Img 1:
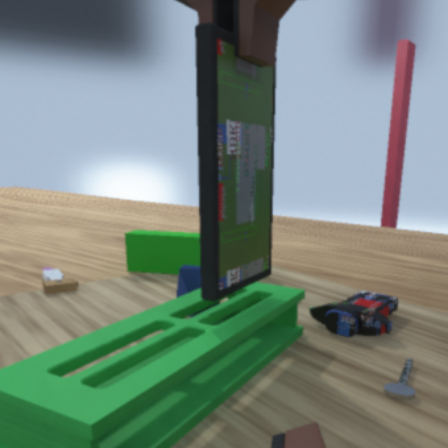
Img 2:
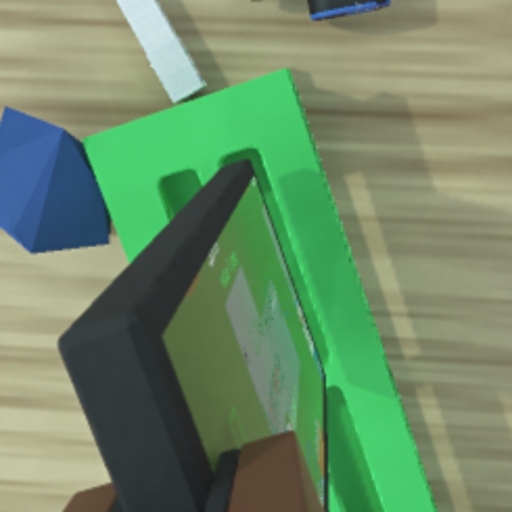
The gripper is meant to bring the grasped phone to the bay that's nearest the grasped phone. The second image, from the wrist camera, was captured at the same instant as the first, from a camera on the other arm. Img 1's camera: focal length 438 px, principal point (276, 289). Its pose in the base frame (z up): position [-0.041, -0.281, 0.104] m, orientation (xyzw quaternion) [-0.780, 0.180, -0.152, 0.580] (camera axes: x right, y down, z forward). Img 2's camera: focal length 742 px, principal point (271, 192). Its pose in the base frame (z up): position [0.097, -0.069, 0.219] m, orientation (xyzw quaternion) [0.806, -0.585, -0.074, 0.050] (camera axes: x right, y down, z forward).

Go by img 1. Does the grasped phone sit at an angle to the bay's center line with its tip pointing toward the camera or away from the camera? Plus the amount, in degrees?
0.0°
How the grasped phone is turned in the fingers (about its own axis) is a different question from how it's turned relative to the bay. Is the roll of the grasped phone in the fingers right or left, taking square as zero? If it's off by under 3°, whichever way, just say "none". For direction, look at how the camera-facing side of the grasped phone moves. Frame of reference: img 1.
none
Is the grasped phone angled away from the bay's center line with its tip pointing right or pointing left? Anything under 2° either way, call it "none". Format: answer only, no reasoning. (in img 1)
none
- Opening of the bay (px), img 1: (239, 305)
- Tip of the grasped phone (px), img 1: (239, 286)
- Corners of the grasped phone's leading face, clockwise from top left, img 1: (203, 299), (260, 274), (269, 275), (214, 301)
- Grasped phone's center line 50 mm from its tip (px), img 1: (240, 189)
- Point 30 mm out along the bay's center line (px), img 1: (239, 250)
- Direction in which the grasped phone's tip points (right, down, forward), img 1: [-0.03, 0.96, 0.28]
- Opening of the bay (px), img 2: (276, 263)
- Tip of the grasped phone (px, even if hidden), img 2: (273, 274)
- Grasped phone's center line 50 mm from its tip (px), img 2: (257, 350)
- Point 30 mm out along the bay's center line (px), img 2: (268, 298)
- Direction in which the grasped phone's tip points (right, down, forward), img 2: [0.06, -0.17, 0.98]
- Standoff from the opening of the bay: 0.0108 m
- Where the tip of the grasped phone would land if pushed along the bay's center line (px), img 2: (276, 263)
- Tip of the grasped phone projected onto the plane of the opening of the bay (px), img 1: (239, 305)
